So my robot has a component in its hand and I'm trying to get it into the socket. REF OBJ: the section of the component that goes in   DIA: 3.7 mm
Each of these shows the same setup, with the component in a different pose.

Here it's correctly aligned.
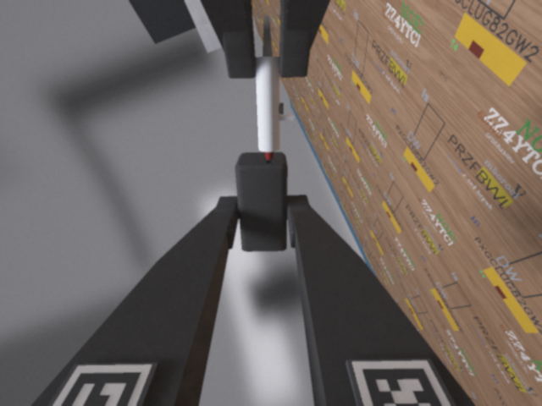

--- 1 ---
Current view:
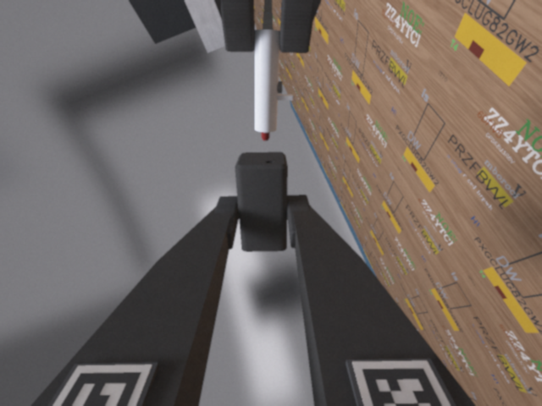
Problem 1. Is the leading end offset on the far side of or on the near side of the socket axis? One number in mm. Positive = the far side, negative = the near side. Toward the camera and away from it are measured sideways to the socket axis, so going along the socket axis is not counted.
0
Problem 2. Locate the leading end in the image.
(265, 140)

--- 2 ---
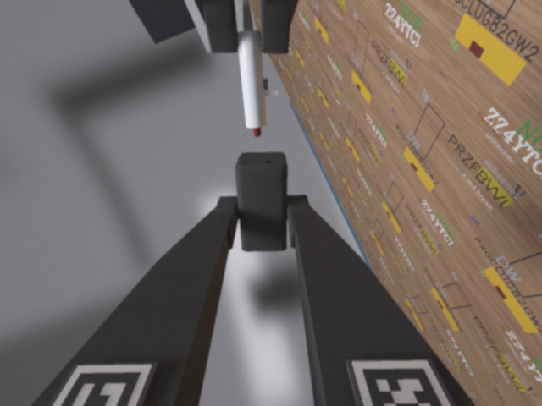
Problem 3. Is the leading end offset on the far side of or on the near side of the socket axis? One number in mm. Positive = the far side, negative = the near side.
+6
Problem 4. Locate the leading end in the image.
(257, 136)

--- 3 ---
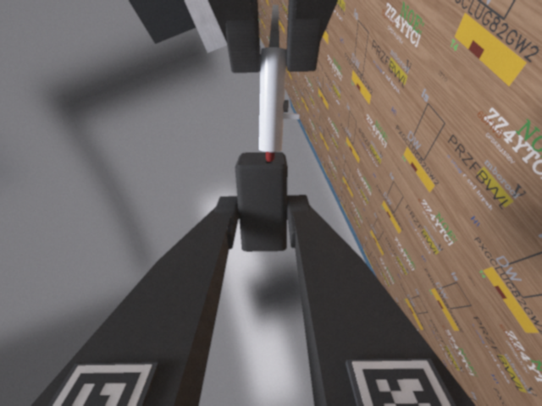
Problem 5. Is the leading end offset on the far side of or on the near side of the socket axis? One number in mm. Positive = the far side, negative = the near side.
-10
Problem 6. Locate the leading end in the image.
(270, 160)

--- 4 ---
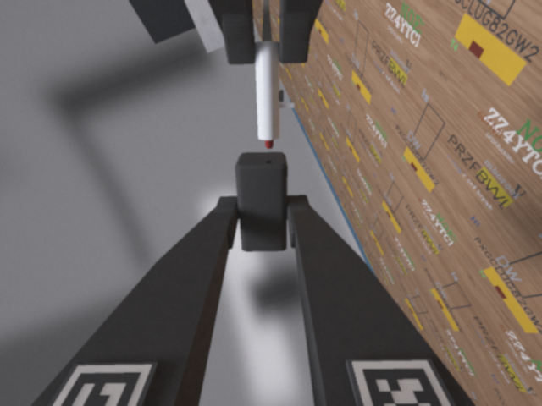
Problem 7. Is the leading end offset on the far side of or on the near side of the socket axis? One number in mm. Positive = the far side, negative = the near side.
0
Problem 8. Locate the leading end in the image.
(269, 148)

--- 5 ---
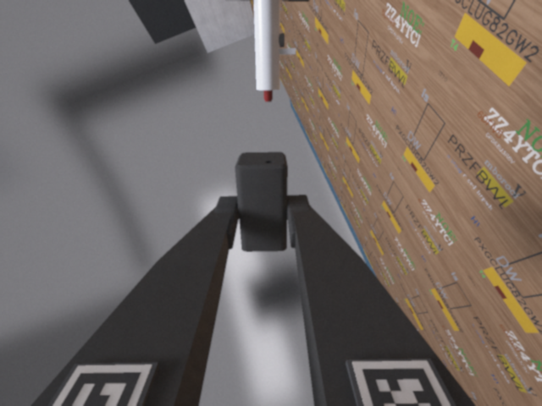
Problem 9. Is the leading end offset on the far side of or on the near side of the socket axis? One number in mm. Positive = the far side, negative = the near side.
0
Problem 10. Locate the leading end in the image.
(268, 101)

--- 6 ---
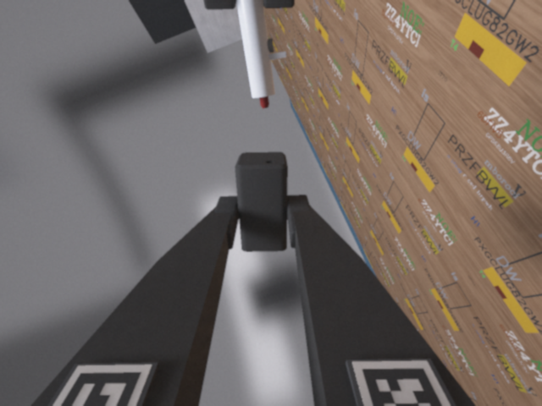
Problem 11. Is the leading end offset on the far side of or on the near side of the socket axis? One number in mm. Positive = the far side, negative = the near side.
-1
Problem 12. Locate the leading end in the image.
(265, 107)

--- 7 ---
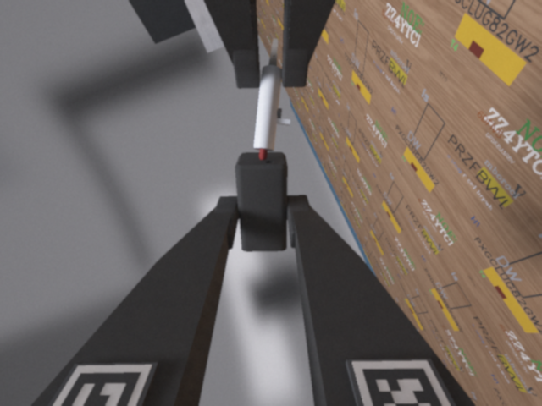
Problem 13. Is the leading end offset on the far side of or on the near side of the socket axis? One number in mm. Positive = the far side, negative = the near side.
+2
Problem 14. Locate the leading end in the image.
(262, 159)
